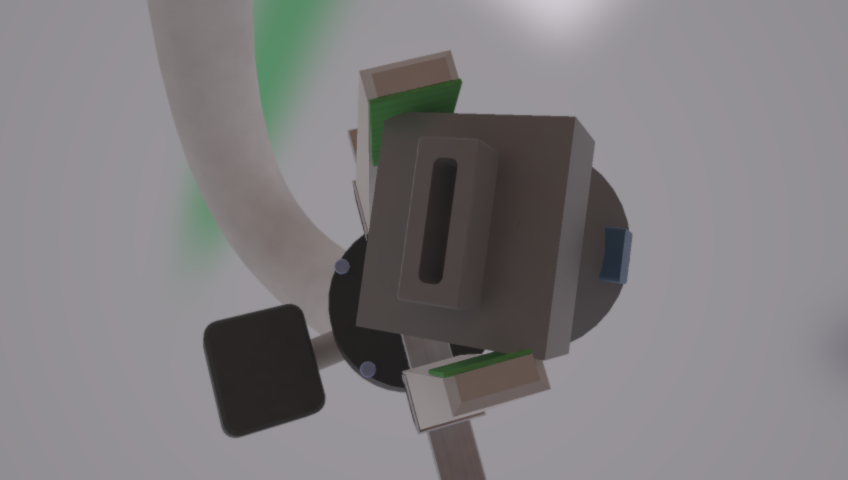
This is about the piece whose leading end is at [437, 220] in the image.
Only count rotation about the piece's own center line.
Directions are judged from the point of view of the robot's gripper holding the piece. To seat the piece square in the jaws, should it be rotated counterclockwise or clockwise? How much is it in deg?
clockwise, 24 degrees

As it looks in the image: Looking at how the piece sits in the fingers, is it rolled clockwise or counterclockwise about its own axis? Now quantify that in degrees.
clockwise, 24 degrees

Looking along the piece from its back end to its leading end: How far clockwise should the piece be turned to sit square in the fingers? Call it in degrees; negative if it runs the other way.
+24
